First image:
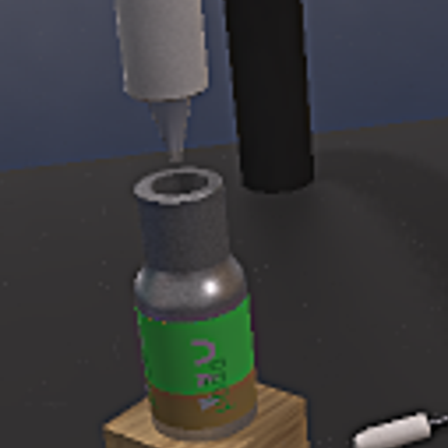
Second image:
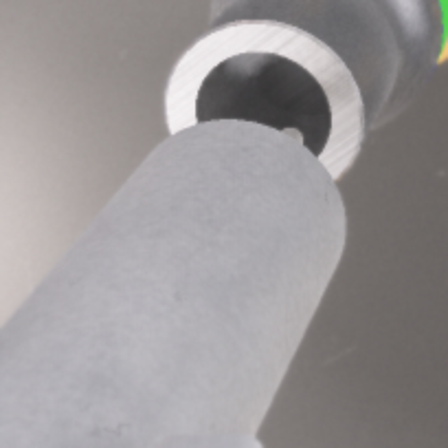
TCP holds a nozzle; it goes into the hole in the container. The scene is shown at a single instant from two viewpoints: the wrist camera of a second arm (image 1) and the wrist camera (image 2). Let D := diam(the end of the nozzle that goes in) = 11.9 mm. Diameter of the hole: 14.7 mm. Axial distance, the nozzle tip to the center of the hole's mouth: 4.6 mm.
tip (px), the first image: (176, 160)
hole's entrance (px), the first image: (178, 183)
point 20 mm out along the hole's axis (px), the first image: (170, 107)
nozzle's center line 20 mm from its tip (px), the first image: (167, 84)
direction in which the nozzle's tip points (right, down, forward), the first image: [0.04, 0.91, 0.40]
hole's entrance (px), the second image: (263, 115)
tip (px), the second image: (291, 137)
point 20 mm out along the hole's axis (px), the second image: (206, 195)
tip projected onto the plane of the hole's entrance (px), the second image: (302, 121)
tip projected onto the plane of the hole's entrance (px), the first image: (177, 177)

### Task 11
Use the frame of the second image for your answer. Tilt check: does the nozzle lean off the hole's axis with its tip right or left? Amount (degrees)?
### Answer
0 degrees

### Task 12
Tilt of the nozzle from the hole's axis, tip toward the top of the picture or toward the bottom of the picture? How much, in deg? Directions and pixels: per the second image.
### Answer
0 degrees
